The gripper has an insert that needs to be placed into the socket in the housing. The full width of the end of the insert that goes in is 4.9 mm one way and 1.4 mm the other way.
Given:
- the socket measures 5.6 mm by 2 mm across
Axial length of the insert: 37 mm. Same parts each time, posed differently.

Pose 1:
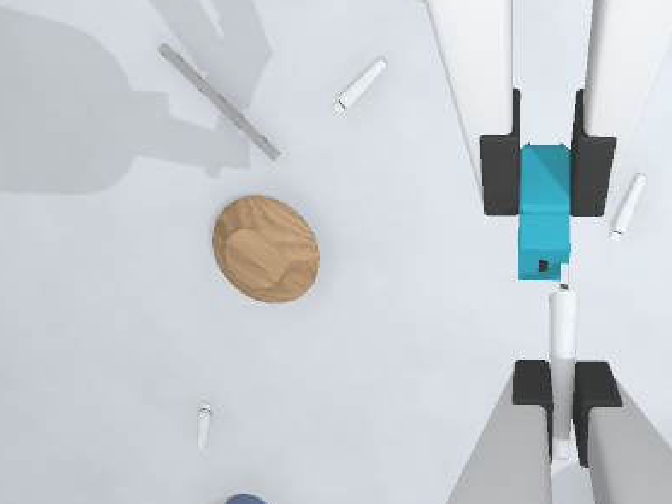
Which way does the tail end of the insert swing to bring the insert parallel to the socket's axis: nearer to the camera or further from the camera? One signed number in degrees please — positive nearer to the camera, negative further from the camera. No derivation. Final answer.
+3.9
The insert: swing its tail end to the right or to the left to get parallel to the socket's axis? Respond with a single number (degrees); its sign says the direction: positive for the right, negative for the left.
+1.6
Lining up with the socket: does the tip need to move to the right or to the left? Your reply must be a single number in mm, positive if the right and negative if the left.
-4
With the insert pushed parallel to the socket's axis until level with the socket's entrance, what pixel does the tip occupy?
[565, 266]

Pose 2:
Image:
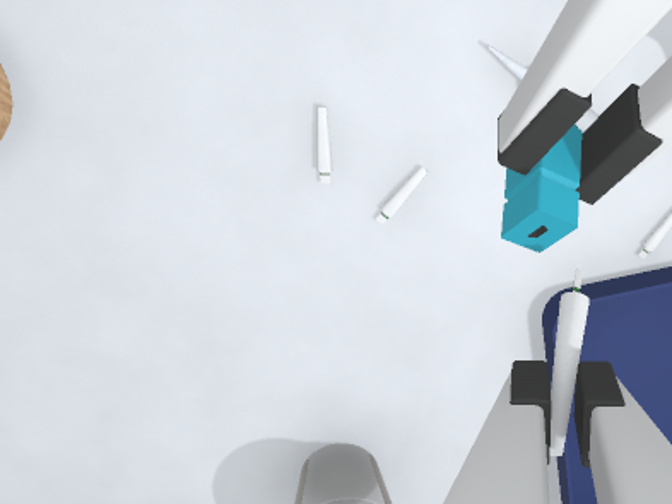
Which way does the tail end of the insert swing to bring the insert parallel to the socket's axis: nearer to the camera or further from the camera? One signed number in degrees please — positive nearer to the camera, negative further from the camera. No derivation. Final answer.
-3.5
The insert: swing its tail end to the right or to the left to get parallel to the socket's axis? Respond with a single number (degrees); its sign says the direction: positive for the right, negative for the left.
+4.8
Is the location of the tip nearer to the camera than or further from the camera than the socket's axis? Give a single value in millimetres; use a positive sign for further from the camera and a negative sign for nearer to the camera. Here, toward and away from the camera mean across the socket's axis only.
+5
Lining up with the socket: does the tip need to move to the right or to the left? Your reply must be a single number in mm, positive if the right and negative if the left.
-8
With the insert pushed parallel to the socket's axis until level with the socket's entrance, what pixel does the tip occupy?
[579, 246]
